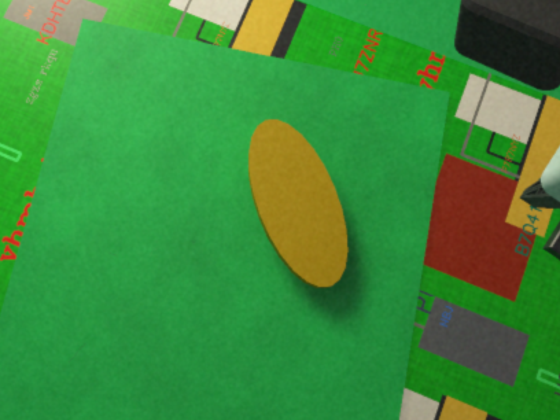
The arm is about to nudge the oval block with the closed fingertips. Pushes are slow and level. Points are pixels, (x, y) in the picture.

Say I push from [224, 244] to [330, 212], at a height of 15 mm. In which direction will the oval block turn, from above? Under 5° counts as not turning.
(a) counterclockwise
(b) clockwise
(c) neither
a
